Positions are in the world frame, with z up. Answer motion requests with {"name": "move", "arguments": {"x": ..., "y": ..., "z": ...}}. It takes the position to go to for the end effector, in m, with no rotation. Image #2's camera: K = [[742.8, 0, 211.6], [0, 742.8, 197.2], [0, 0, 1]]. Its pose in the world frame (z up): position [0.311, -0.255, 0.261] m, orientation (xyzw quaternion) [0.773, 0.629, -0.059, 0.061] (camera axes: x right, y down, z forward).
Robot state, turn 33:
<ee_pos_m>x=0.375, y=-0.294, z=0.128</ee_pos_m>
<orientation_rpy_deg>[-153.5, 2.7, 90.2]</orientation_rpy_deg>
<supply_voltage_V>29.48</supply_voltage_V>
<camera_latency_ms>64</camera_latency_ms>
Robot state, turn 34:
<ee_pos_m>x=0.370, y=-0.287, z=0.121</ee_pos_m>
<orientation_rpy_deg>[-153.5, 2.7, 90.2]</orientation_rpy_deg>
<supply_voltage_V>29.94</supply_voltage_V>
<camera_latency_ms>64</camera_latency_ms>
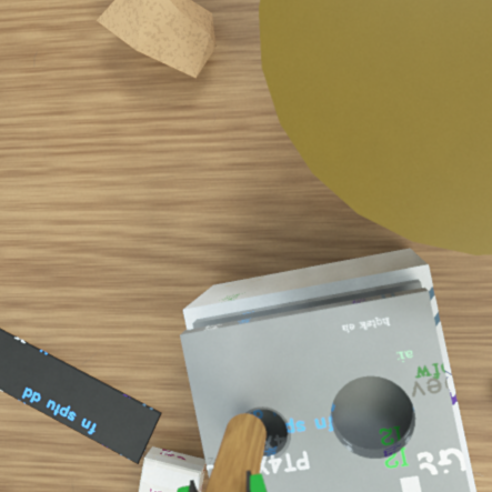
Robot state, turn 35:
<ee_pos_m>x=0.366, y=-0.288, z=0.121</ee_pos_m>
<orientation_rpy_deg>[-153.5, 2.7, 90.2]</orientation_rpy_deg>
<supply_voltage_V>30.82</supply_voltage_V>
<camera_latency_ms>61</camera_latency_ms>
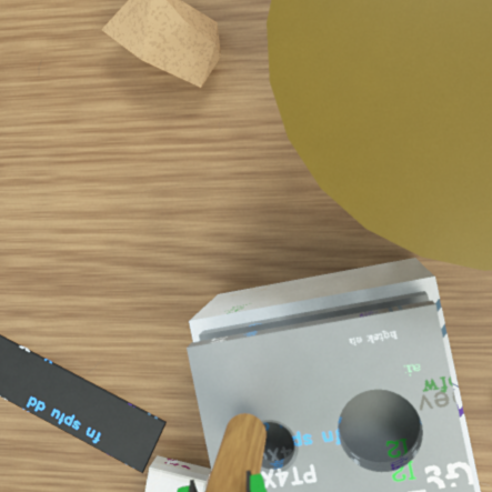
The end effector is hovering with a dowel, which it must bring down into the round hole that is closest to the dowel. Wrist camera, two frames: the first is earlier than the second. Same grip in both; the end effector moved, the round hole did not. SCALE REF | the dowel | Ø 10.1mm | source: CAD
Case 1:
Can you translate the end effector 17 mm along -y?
{"name": "move", "arguments": {"x": 0.366, "y": -0.305, "z": 0.121}}

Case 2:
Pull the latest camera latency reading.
61 ms
